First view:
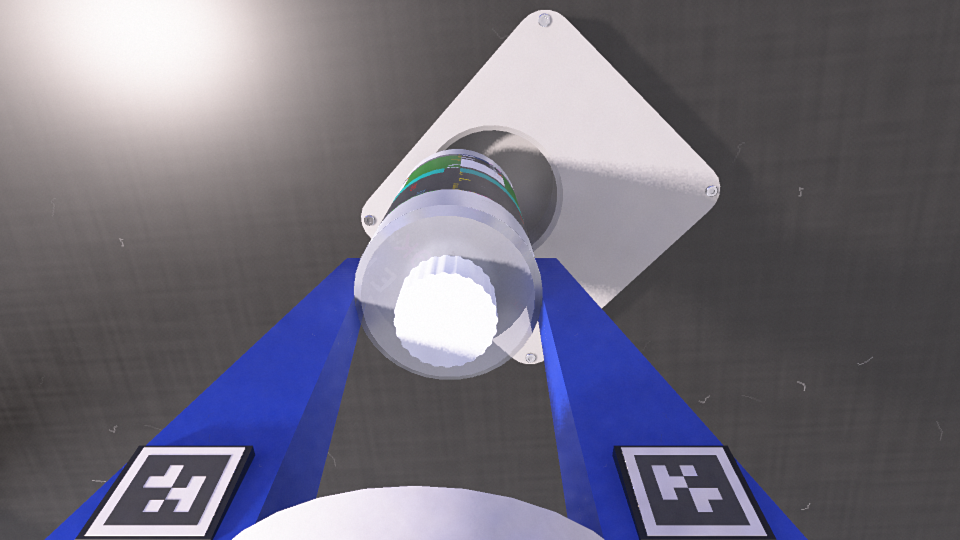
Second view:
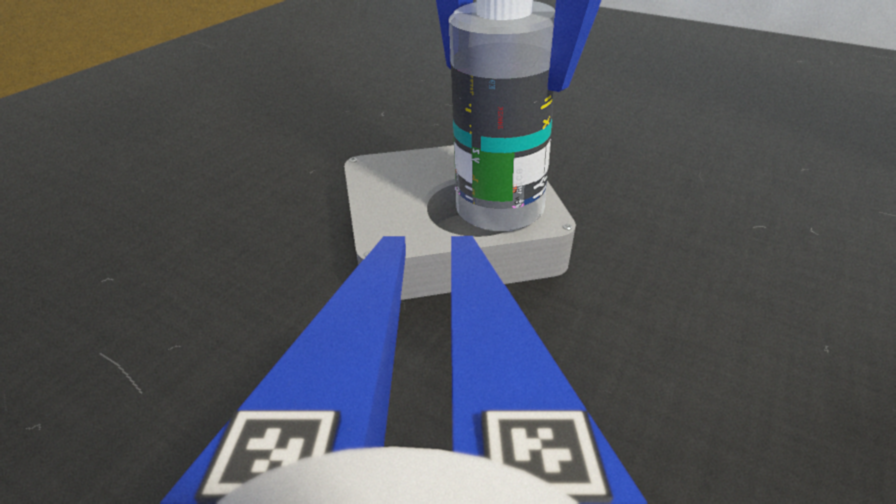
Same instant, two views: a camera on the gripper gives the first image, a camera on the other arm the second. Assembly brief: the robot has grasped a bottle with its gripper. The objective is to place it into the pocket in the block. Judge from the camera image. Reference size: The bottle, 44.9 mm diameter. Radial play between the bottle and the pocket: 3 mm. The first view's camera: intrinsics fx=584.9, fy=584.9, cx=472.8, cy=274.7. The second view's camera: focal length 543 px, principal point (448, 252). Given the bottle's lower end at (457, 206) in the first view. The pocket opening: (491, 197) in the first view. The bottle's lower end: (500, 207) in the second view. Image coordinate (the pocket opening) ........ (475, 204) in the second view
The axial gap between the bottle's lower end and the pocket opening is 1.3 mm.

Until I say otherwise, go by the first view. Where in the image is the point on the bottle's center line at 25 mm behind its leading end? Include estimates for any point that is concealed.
(456, 223)
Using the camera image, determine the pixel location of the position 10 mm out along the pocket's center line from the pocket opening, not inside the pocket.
(491, 203)
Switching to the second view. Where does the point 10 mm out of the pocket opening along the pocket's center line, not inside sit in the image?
(475, 188)
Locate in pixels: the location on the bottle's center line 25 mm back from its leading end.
(501, 164)
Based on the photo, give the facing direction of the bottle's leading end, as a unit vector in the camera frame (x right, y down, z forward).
[0.04, 0.79, 0.62]
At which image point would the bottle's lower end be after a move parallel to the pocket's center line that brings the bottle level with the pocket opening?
(500, 209)
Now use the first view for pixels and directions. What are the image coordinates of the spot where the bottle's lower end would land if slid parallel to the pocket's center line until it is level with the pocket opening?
(458, 206)
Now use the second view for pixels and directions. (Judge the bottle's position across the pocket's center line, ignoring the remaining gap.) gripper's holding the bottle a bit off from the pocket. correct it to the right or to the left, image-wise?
to the left
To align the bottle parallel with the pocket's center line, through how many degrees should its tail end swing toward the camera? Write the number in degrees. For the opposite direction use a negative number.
1
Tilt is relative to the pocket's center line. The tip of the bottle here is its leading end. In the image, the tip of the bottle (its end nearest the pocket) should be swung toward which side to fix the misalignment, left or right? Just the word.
left
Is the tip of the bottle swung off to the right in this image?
Yes.
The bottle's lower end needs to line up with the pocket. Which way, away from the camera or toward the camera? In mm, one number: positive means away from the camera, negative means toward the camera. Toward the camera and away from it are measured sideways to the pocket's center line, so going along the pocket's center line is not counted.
4
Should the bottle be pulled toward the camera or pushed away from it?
pushed
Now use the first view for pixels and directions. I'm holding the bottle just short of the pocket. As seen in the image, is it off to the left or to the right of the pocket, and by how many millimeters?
To the left, 13 mm
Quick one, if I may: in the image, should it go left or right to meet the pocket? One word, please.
right
